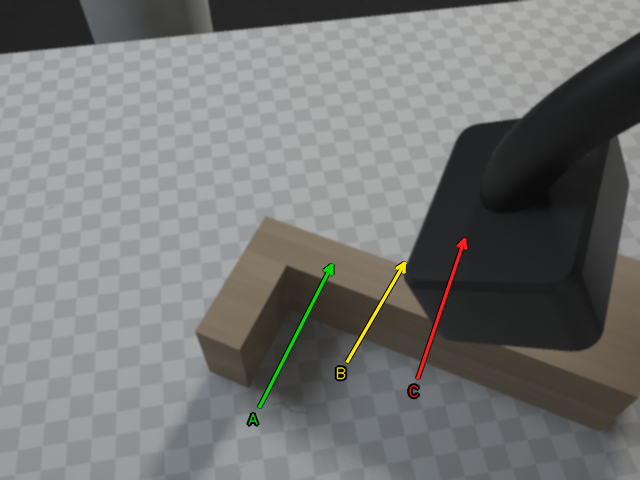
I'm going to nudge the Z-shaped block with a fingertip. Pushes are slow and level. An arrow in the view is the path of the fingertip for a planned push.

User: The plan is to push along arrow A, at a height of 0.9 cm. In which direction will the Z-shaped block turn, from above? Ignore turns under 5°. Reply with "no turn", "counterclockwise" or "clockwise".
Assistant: clockwise
